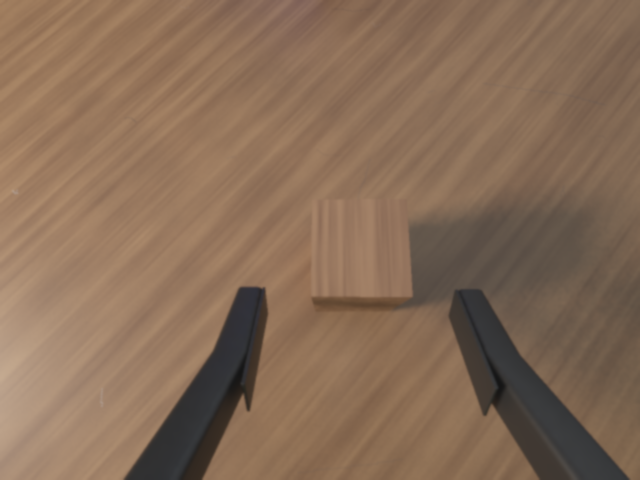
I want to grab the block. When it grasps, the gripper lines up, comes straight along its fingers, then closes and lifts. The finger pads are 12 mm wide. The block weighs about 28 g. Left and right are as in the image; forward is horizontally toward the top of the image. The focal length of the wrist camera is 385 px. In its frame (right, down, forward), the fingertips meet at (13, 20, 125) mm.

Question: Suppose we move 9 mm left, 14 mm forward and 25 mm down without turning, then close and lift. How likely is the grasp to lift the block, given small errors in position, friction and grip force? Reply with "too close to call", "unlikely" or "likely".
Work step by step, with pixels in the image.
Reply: Open fingertips: (255, 271) and (405, 273)
Their height above the table: 14 mm
Way in: clear.
The fingers overlap it by 23 mm from their tips.
Width at the pads: 31 mm
Once gripped, the pads press on it head-on.
Weight: about 28 g
Center of mass: (355, 262)
The pads can hold that.
Answer: likely
